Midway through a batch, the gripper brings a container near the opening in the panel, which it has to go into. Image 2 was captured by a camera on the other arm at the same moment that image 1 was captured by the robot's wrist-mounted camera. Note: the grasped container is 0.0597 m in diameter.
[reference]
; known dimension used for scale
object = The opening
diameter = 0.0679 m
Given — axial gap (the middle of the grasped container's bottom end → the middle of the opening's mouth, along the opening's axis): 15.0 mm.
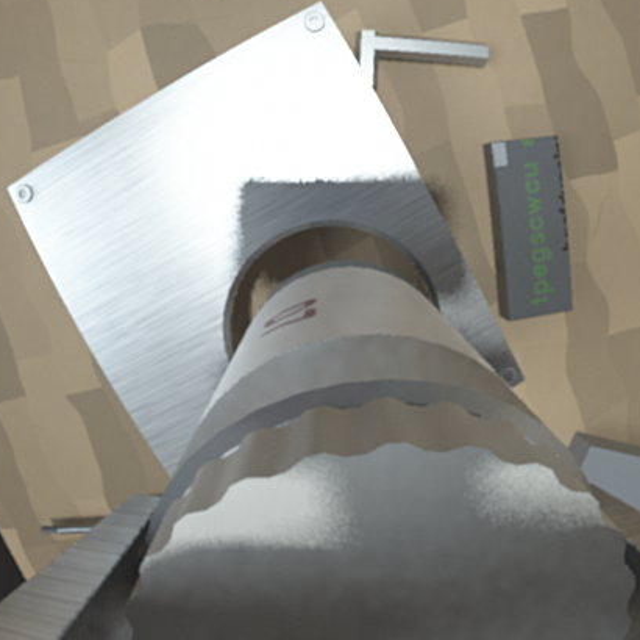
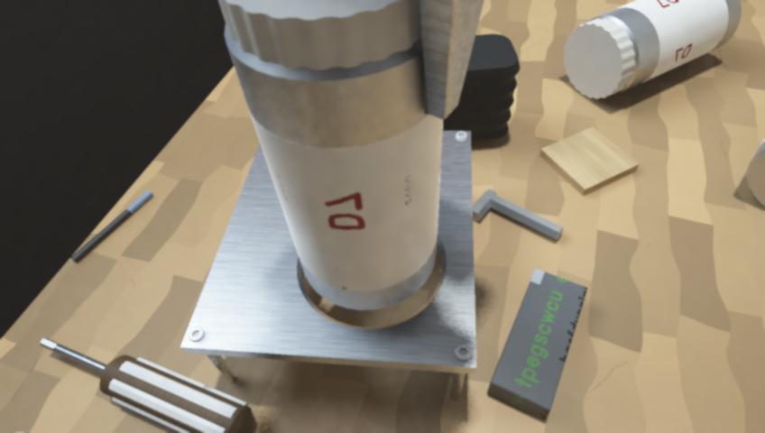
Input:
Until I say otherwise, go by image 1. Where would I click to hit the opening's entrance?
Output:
(332, 330)
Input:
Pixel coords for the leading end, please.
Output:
(345, 357)
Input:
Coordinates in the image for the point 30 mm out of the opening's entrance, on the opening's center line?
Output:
(334, 356)
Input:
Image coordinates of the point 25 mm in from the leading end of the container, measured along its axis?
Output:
(349, 384)
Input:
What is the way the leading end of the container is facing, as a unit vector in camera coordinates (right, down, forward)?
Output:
[0.00, 0.00, 1.00]
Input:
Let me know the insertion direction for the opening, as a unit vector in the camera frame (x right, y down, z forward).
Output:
[0.00, 0.00, 1.00]
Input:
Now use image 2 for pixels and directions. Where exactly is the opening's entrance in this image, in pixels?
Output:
(371, 260)
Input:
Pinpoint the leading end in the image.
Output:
(369, 252)
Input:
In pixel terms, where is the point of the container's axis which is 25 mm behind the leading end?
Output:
(364, 217)
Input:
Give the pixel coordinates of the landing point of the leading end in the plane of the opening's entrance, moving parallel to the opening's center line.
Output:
(371, 270)
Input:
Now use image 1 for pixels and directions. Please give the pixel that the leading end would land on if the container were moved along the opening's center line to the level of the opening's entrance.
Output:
(343, 344)
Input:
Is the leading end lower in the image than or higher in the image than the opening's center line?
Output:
Lower
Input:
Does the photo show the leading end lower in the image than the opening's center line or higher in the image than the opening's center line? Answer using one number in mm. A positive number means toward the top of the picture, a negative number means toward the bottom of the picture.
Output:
-4.8
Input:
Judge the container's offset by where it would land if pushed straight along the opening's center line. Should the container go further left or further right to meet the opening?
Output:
left
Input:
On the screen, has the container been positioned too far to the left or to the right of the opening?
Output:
It has been positioned too far to the right.
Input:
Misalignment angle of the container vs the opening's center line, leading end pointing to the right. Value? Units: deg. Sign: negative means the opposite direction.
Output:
0.0
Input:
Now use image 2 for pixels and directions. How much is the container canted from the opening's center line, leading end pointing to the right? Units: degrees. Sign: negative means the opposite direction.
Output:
0.0
